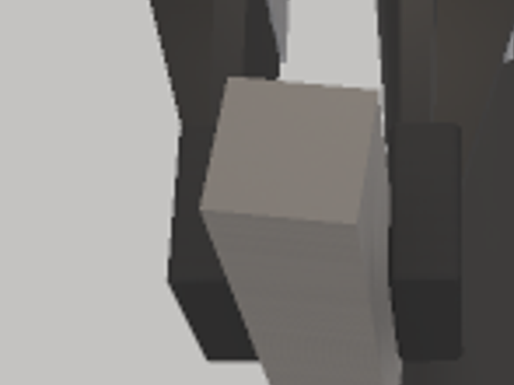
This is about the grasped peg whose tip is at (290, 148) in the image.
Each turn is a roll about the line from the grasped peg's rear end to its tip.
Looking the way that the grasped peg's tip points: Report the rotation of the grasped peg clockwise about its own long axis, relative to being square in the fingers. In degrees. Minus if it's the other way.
-7

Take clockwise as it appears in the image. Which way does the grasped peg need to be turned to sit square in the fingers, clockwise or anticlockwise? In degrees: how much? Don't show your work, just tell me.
Anticlockwise, 7 degrees

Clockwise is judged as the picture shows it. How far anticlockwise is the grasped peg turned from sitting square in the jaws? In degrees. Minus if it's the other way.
-7

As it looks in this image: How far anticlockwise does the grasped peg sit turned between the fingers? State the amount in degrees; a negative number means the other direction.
-7
